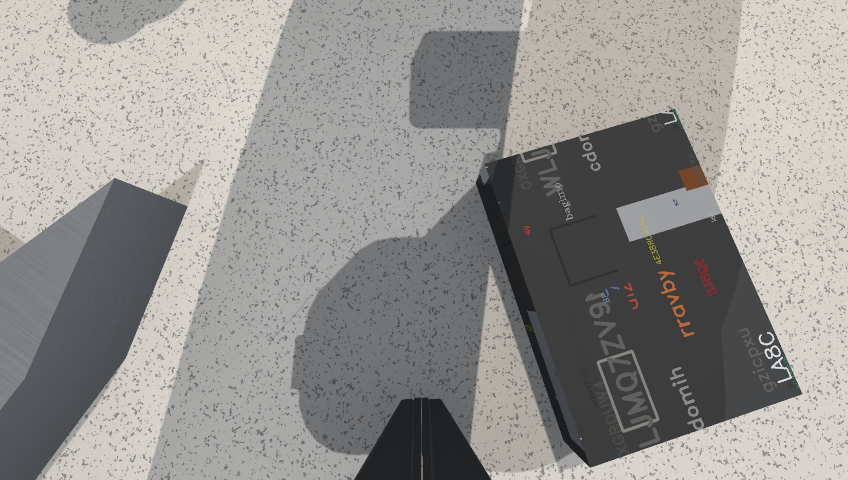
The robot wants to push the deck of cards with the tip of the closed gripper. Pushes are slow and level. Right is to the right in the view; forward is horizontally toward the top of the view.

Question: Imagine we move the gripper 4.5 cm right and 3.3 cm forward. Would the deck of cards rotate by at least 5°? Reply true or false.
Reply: false
